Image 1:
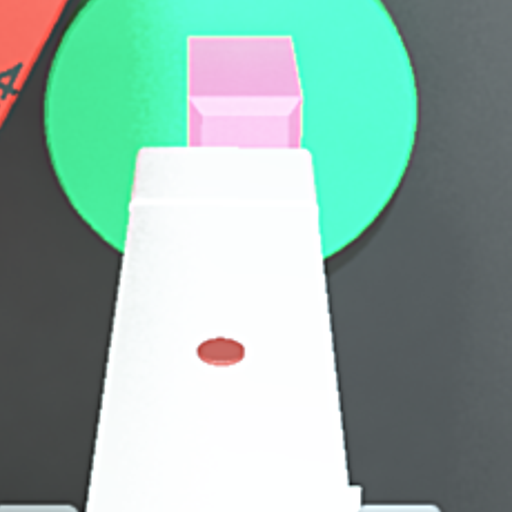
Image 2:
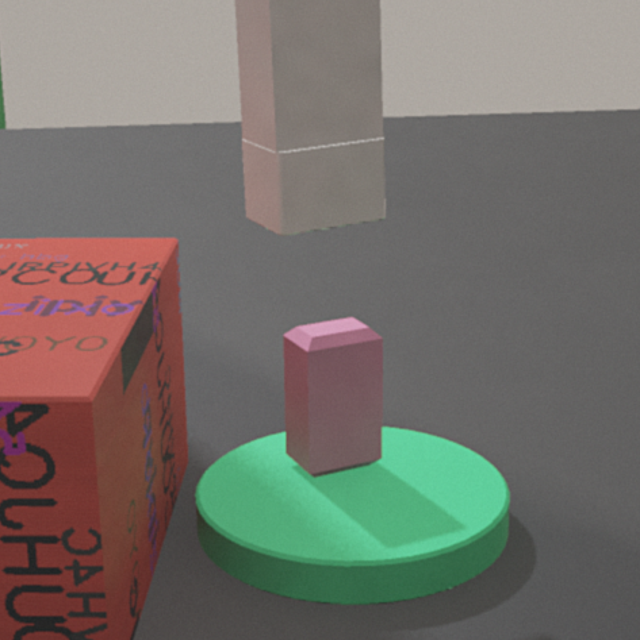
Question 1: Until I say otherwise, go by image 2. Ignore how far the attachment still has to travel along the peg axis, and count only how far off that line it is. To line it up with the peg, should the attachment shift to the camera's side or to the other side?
the other side
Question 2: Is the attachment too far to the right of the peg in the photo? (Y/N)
N
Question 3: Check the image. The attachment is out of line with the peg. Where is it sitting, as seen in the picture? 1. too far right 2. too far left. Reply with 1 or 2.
2
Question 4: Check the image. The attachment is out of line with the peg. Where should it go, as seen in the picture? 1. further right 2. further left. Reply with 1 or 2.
1
